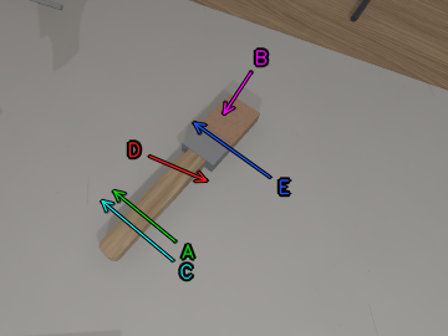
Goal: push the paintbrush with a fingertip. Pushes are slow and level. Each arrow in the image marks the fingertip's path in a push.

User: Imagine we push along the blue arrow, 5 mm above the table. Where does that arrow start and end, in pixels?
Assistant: From [270, 177] to [194, 123]

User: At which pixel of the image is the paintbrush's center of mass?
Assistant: [191, 163]

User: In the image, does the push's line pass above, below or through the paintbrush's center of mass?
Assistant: Above it

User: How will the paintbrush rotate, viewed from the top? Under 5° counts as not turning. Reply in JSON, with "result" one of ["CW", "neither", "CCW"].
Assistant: {"result": "CCW"}
